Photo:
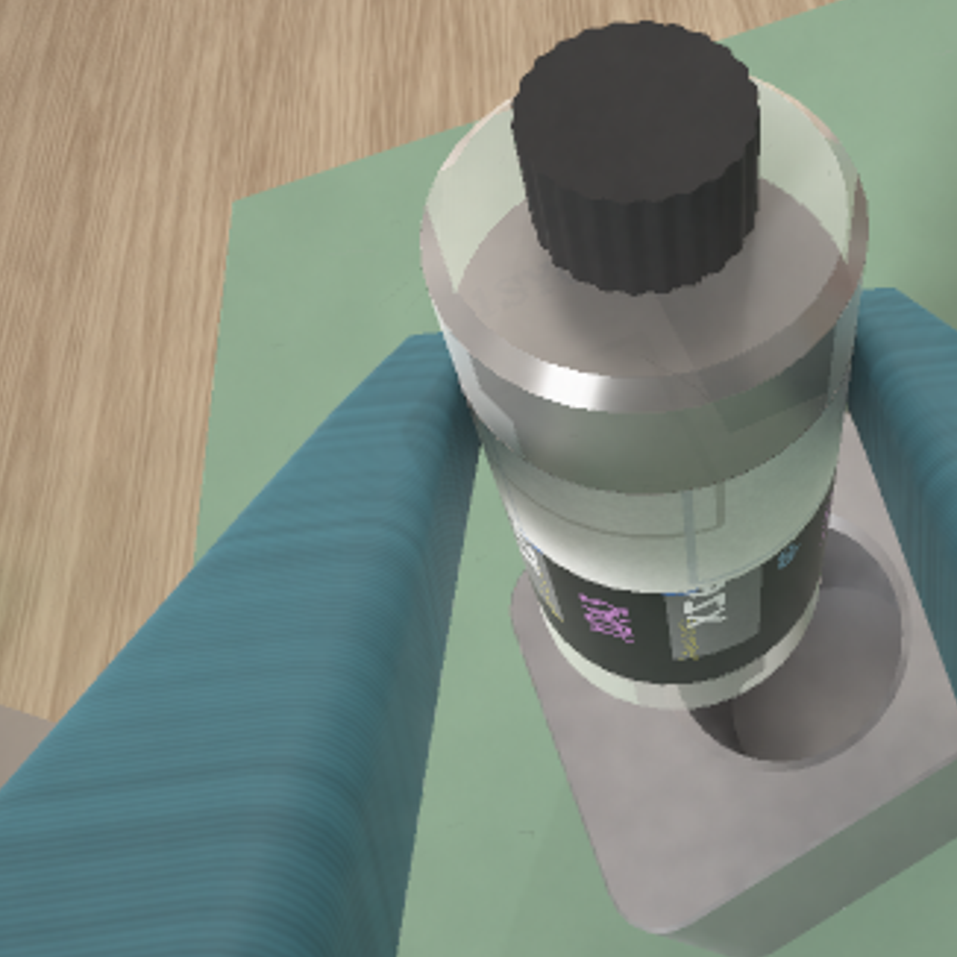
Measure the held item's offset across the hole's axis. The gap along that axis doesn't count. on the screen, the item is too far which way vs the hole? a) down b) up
a
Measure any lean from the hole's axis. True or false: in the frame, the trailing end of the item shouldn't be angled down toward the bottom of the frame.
False
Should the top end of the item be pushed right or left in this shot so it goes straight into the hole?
Left.
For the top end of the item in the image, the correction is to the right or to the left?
left
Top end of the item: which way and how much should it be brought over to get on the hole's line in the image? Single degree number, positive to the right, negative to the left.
-16°
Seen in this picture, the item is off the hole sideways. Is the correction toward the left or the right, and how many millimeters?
Toward the right, 2.2 mm
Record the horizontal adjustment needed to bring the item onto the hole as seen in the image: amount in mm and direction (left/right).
2.2 mm right
